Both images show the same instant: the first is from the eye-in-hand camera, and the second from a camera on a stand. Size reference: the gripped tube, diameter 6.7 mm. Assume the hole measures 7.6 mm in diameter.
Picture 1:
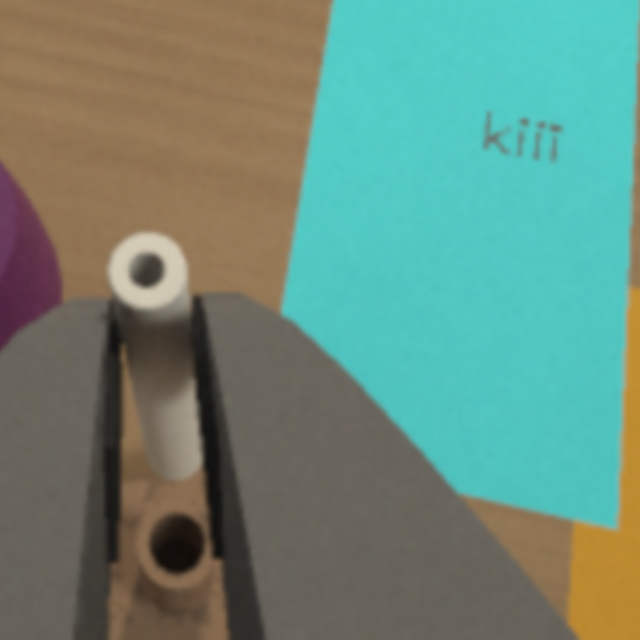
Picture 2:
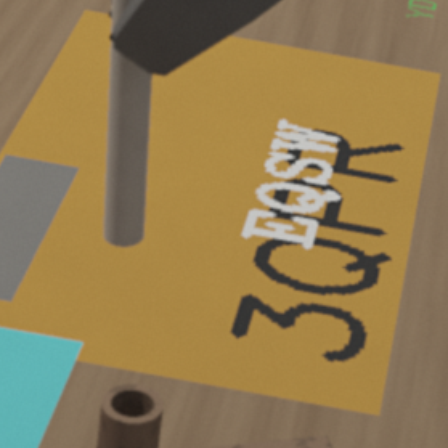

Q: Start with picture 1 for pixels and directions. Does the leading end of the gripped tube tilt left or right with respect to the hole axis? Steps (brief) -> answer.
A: Leading end at (175,449)
50 mm back along its center line: (151,297)
If it were straight, that would be at (174,326)
The difference has a component of 23.2 px left
At about 11.26 px/mm, that's 23.2 / 11.26 = 2.1 mm
Its upper end leans asin(2.1 / 50) = 2° that way, so its leading end points right
Answer: right

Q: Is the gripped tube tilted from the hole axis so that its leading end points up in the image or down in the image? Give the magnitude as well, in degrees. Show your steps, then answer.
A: Leading end at (175,449)
50 mm back along its center line: (151,297)
If it were straight, that would be at (174,326)
The difference has a component of 28.6 px up in the image
At about 11.4 px/mm, that's 28.6 / 11.4 = 2.5 mm
Its upper end leans asin(2.5 / 50) = 3° that way, so its leading end points down in the image
Answer: down, 3°

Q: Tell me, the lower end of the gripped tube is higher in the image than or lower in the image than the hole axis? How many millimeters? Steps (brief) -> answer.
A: Leading end at (175,449), hole at (177,543)
Gap along the axis ≈ 34.7 mm
Pushed straight in, it lands at (175,506)
Its miss has a component of 37.0 px up in the image
Scale that way ≈ 8.19 px/mm
Offset = 37.0 / 8.19 = 4.5 mm
Answer: higher, 4.5 mm
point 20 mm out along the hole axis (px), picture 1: (177,515)
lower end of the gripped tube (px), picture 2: (123,235)
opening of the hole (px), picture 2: (132,403)
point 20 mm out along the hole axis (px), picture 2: (143,308)
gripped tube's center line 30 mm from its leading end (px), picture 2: (130,80)
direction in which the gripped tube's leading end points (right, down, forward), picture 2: [-0.11, 0.88, 0.47]
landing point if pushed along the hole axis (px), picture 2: (106,402)

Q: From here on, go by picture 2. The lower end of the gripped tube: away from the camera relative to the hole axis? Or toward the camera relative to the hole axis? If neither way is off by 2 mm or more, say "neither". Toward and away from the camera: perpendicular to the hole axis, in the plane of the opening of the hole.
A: neither

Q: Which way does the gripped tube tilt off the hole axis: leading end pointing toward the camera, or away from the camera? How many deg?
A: away, 3°

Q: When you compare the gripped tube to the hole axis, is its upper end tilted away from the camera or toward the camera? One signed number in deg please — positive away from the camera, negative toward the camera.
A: -3
